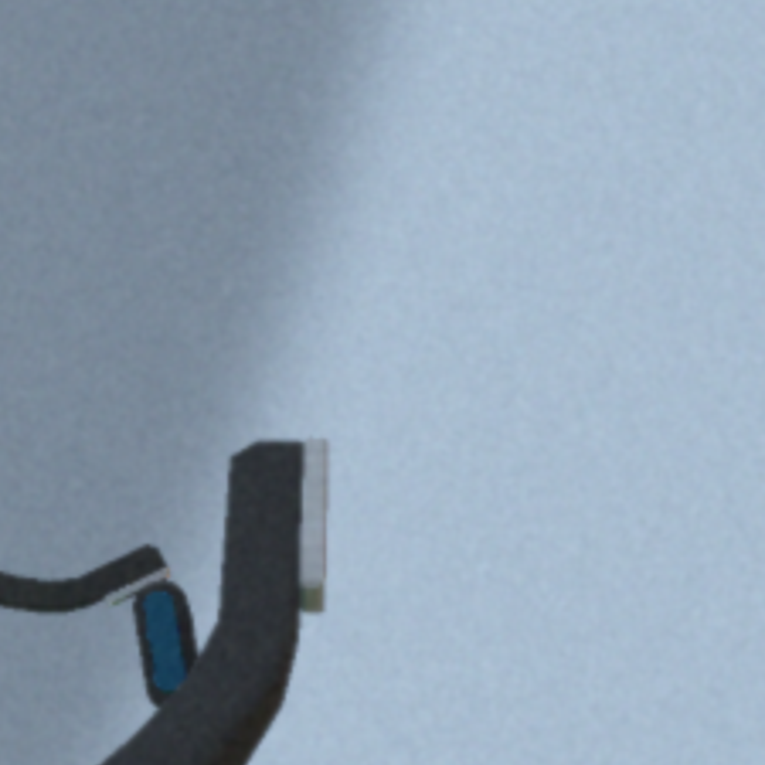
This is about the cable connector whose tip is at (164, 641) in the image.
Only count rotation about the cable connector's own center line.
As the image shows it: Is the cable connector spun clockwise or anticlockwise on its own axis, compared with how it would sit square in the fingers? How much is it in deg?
17° clockwise
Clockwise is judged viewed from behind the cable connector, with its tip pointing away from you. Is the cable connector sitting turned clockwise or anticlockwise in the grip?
Anticlockwise
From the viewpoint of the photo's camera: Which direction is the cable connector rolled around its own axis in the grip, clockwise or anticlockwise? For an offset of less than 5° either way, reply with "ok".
Clockwise
